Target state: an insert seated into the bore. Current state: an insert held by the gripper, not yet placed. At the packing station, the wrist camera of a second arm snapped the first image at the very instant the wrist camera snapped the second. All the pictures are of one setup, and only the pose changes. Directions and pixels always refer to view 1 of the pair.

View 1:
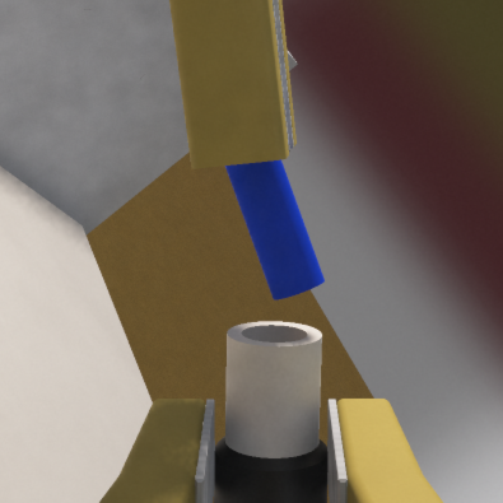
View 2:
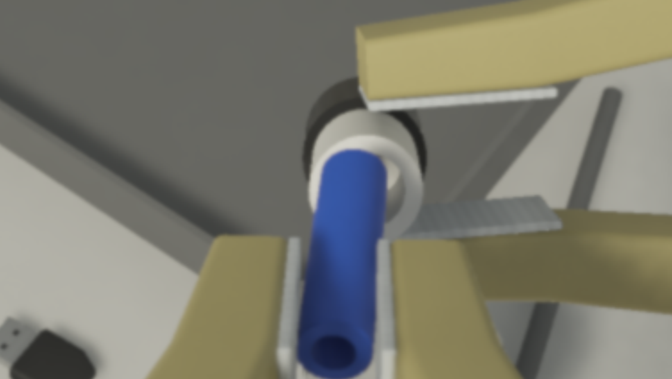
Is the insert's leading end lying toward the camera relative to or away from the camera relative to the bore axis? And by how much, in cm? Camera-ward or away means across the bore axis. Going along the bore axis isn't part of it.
Away, 0.14 cm
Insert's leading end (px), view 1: (299, 289)

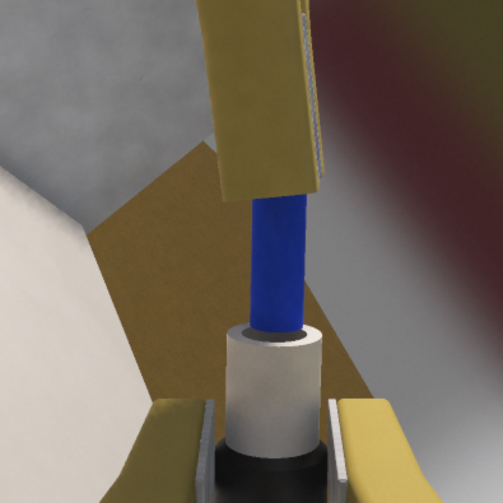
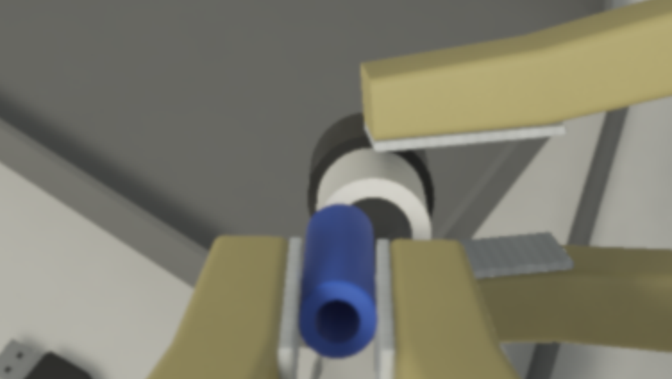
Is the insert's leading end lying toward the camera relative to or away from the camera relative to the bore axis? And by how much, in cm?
Away, 0.41 cm
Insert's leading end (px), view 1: (276, 325)

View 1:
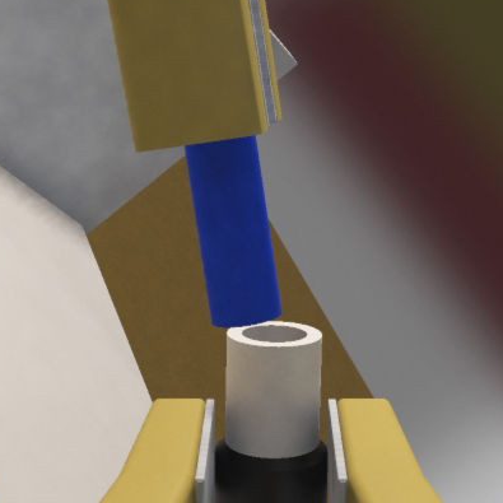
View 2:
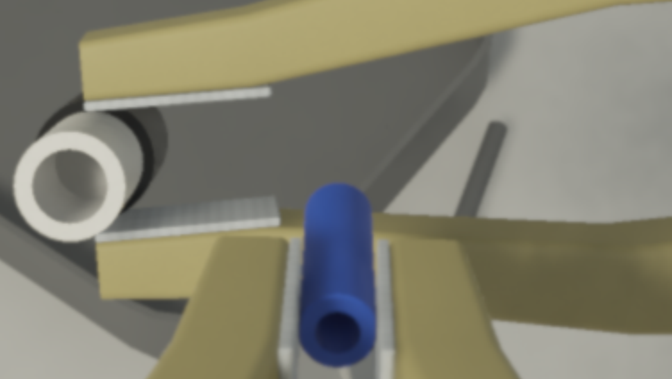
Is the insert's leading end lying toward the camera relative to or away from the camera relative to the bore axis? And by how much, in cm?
Toward, 3.48 cm
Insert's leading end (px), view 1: (246, 317)
